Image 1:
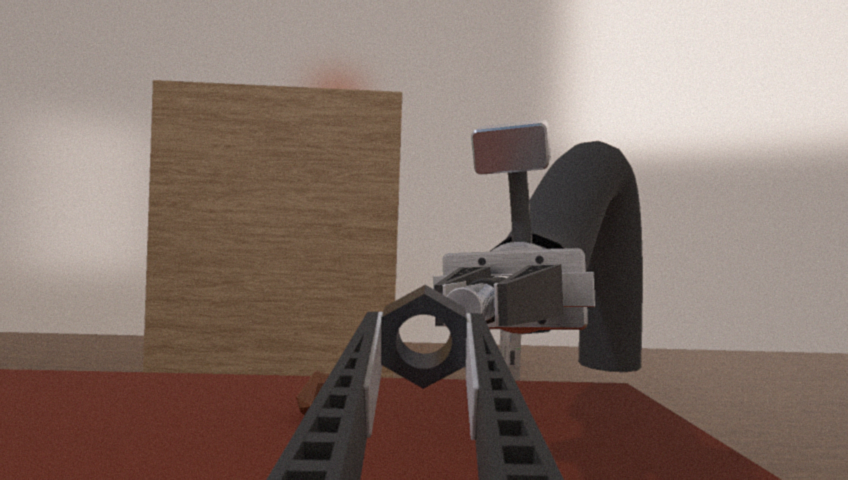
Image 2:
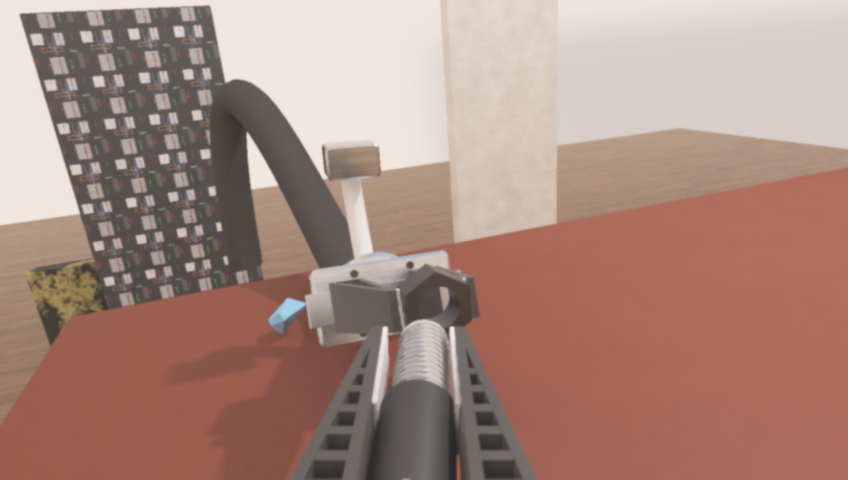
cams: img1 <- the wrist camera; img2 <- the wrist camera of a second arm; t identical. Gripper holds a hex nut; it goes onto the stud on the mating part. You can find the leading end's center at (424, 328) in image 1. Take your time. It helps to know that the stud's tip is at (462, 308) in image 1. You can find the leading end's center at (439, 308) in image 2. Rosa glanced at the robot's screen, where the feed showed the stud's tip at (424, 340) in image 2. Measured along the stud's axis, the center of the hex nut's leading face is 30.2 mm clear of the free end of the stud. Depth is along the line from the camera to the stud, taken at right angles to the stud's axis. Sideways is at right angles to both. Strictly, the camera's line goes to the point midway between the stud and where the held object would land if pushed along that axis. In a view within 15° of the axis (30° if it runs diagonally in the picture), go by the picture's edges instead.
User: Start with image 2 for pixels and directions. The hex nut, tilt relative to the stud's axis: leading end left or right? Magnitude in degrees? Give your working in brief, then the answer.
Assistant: Leading end at (439, 308)
10 mm back along its center line: (431, 301)
If it were straight, that would be at (439, 296)
The difference has a component of 7.5 px left
At about 2.52 px/mm, that's 7.5 / 2.52 = 3.0 mm
Its rear end leans asin(3.0 / 10) = 17° that way, so its leading end points right
Answer: Right, 17°

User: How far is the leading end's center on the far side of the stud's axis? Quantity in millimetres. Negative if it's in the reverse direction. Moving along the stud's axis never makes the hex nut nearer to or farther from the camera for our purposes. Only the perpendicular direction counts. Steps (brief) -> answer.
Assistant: Image 2: leading end at (439, 308), stud at (424, 340)
Image 1: leading end at (424, 328), stud at (462, 308)
Let g be the gap along the axis, d the offset away from image 2's camera, and s the offset to the right in image 2
s ≈ 4.5 mm
In image 2 it looks 12.4 mm out along the axis: 0.52 g - 0.85 d + 0.02 s = 12.4
In image 1 it looks 2.7 mm across the axis (down is positive): 0.97 d - 0.23 s = 2.7
Solving: g = 30.0 mm, d = 3.9 mm
Answer: 3.9

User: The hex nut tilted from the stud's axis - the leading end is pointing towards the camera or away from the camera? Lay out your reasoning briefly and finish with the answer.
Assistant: Leading end at (439, 308)
10 mm back along its center line: (431, 301)
If it were straight, that would be at (439, 296)
The difference has a component of 4.3 px away from the camera
At about 2.26 px/mm, that's 4.3 / 2.26 = 1.9 mm
Its rear end leans asin(1.9 / 10) = 11° that way, so its leading end points towards the camera
Answer: Towards
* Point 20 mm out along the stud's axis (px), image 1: (446, 313)
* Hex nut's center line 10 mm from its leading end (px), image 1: (424, 338)
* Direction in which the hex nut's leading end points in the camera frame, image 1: [0.01, -0.13, 0.99]
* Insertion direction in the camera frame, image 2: [-0.04, 0.35, -0.93]
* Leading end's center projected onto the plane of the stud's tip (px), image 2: (437, 351)
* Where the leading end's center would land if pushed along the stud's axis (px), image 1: (451, 319)
